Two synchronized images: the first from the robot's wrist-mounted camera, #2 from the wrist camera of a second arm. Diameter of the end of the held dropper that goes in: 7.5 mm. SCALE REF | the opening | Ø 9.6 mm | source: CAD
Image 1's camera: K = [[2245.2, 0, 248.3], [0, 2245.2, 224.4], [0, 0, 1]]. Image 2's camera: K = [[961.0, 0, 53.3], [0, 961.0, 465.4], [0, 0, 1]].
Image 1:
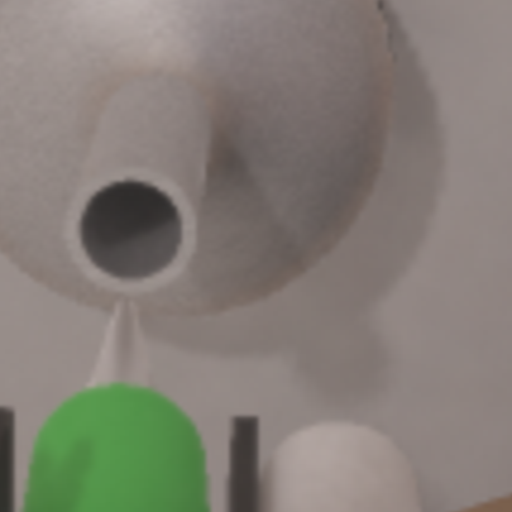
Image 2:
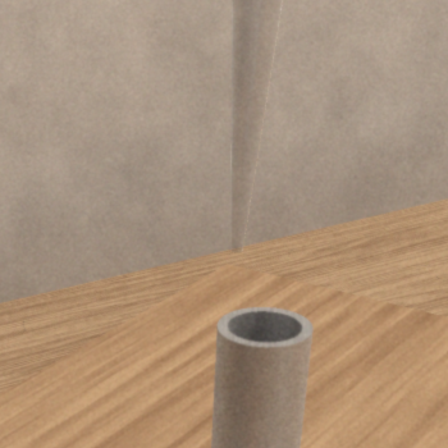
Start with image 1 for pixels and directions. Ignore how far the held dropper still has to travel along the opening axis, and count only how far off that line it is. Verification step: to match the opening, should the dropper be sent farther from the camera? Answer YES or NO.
NO
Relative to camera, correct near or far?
Near
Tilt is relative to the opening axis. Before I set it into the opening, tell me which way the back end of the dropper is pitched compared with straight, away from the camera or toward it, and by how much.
Toward the camera by 3°
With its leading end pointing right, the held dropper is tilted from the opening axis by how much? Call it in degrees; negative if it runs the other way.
-3
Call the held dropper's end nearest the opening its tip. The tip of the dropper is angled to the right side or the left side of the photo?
It is angled to the left side.
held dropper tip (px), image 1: [125, 305]
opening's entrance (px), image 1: [130, 230]
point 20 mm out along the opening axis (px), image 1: [115, 291]
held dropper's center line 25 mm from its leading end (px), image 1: [122, 384]
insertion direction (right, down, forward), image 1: [0.01, -0.25, 0.97]
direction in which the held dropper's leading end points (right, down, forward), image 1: [-0.04, -0.21, 0.98]
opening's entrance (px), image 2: [264, 326]
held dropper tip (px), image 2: [236, 250]
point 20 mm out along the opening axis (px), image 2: [276, 173]
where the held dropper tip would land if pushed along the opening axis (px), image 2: [232, 321]
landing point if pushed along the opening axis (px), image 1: [132, 275]
